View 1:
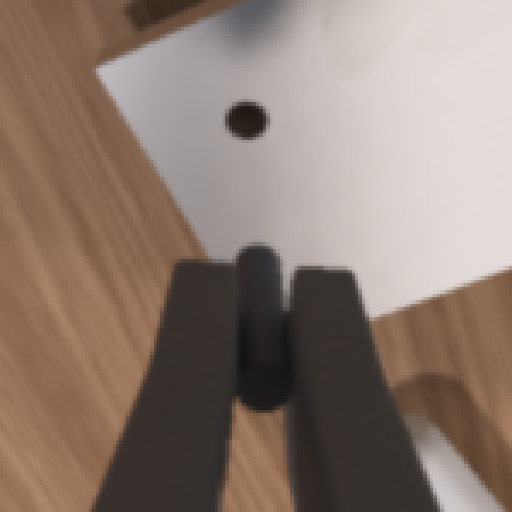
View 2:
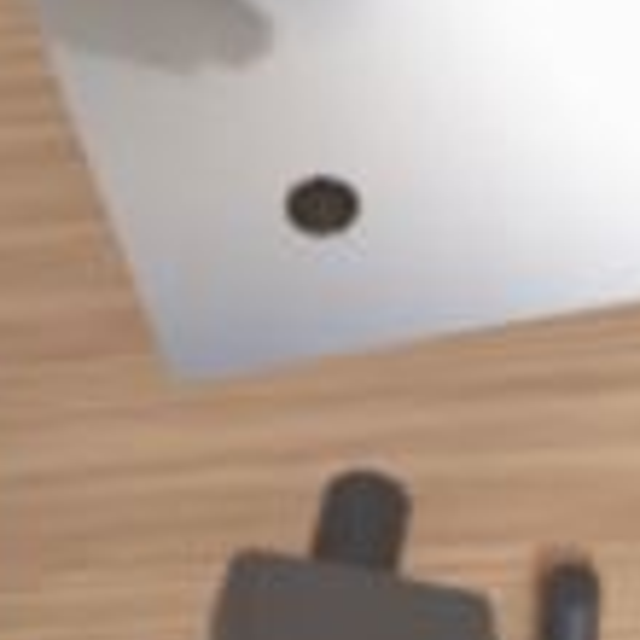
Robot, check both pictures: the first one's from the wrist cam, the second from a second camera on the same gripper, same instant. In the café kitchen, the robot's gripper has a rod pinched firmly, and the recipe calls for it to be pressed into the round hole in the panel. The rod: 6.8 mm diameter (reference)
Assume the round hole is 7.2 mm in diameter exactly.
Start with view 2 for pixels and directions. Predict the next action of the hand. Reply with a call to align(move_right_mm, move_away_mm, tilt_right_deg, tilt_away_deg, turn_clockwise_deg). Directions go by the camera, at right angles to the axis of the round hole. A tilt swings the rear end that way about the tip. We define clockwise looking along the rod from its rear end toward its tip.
align(-3.3, 0.4, 11, 3, 0)
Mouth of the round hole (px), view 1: (247, 120)
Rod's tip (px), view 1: (257, 265)
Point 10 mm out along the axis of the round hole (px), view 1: (247, 151)
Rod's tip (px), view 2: (367, 503)
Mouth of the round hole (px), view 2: (322, 206)
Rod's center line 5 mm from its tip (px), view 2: (355, 551)
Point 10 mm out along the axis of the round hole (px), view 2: (322, 276)
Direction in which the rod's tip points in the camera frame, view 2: [0.20, -0.46, 0.87]
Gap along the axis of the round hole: 36.7 mm
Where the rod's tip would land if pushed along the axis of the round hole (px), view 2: (358, 202)
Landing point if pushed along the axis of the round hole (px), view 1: (253, 137)
